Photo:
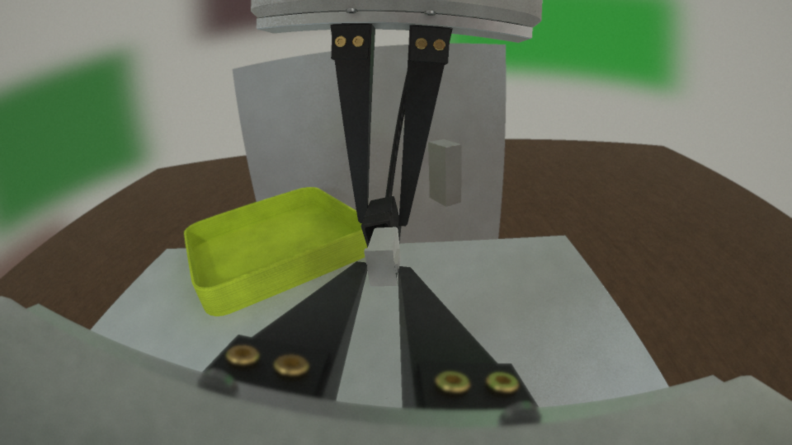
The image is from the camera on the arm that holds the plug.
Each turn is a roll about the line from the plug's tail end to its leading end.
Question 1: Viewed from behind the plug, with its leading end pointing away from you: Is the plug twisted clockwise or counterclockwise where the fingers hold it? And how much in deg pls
Counterclockwise, 12°
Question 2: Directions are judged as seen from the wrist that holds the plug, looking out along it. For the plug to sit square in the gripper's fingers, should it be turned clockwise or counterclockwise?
Clockwise
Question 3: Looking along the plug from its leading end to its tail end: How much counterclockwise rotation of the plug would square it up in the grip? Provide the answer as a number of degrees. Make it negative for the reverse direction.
12
